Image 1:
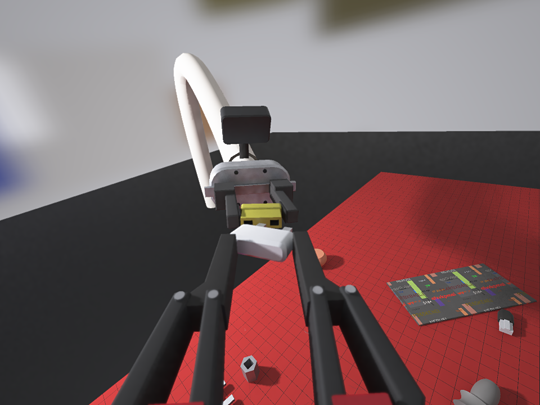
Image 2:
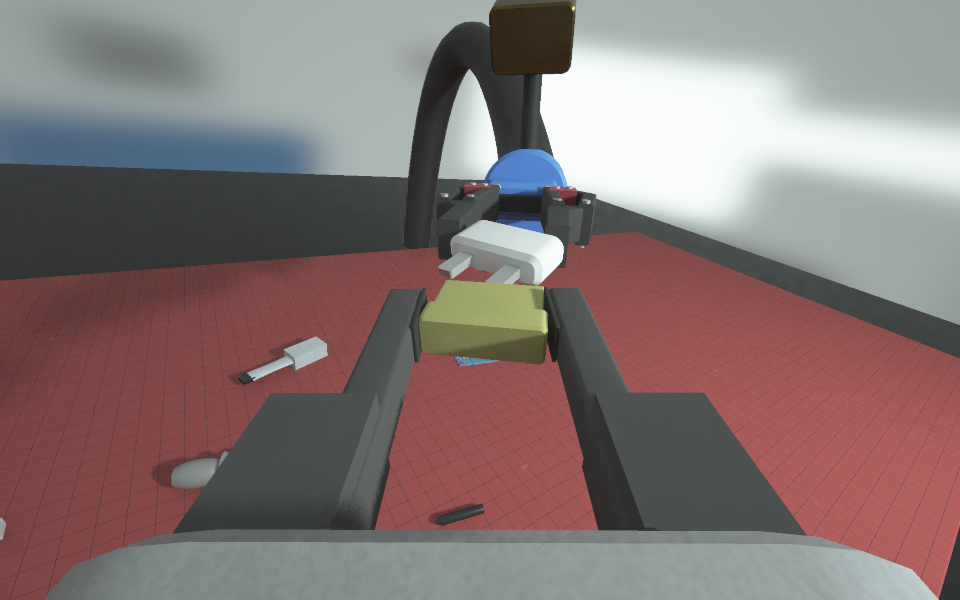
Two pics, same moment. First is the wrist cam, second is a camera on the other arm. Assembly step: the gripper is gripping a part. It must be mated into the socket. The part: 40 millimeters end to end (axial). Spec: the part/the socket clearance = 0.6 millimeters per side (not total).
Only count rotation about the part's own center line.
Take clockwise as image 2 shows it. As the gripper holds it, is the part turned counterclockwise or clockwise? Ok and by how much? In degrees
1° counterclockwise
